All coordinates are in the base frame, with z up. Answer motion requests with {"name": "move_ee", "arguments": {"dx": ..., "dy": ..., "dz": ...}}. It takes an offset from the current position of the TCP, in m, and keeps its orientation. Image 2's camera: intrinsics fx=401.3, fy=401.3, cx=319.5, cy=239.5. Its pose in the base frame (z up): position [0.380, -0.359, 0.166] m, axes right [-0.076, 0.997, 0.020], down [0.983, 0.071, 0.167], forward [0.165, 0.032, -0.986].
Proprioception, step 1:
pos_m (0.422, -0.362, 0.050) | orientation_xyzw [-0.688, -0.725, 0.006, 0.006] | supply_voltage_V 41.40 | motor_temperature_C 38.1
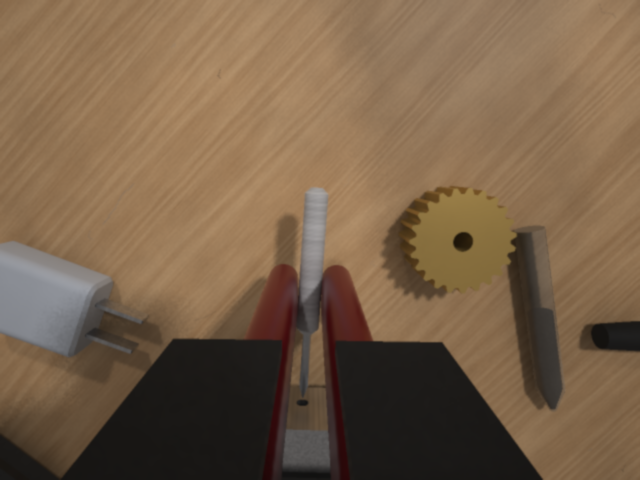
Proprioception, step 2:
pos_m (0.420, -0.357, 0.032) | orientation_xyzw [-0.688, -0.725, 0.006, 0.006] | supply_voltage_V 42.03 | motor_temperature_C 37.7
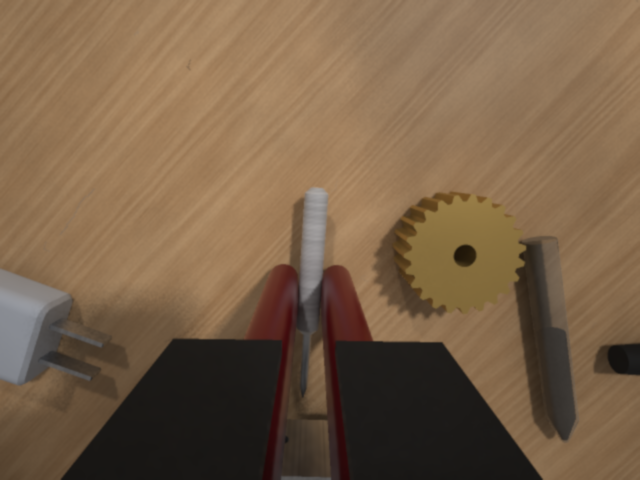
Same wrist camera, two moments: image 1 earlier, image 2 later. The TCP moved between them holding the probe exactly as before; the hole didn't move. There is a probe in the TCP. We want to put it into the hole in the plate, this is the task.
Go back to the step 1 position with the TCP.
{"name": "move_ee", "arguments": {"dx": 0.002, "dy": -0.005, "dz": 0.018}}
